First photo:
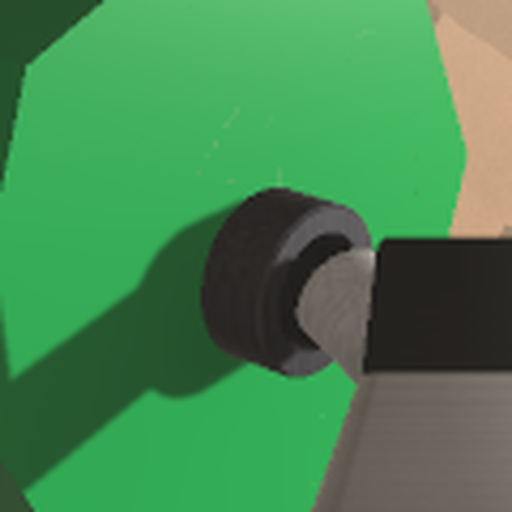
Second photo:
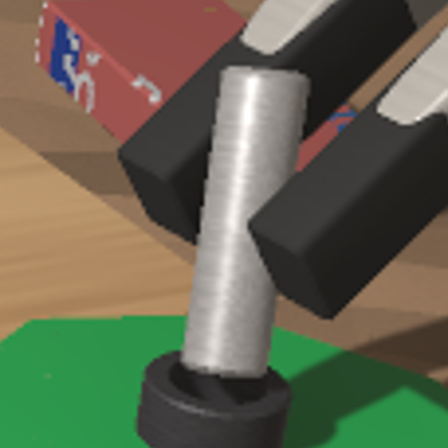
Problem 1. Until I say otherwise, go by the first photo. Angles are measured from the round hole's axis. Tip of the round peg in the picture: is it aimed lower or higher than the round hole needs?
higher
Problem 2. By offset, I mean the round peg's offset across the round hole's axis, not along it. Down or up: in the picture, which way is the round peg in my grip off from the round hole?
up
